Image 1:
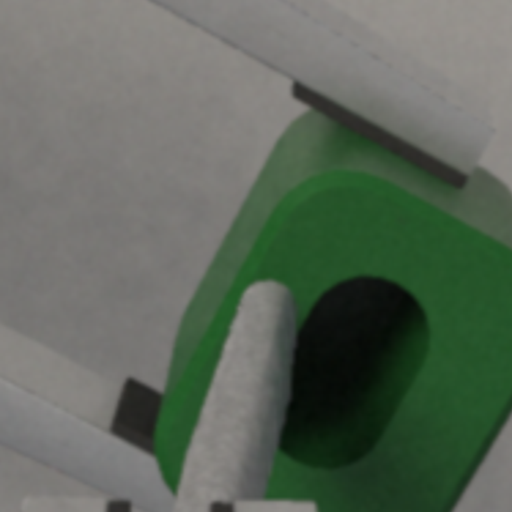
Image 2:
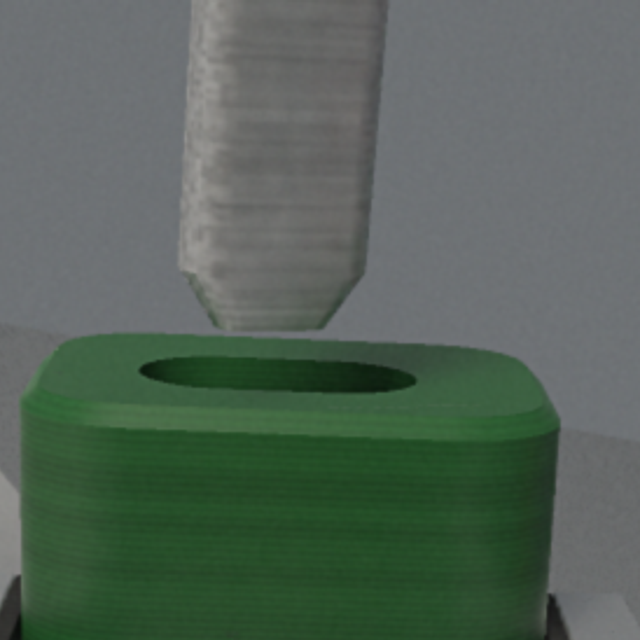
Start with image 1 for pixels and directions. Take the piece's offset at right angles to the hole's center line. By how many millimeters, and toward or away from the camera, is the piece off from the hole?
4.7 mm toward the camera.
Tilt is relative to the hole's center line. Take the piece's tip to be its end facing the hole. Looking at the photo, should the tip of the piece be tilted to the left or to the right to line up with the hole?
To the left.
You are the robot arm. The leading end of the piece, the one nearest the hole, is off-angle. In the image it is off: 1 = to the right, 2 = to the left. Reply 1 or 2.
1
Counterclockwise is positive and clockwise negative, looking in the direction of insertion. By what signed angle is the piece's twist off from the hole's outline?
+24°
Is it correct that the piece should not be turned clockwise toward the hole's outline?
No
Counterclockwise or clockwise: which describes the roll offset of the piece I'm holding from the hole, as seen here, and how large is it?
Counterclockwise, 24°.
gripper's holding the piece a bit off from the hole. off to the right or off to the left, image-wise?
to the left
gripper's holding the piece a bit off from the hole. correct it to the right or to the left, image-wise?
to the right
